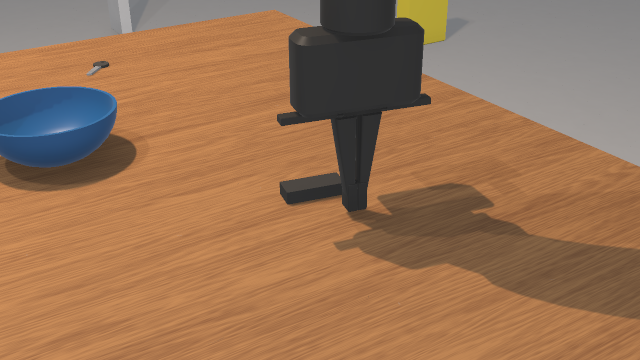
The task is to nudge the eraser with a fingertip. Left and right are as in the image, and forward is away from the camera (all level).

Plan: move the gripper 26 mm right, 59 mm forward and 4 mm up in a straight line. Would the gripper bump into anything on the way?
No.
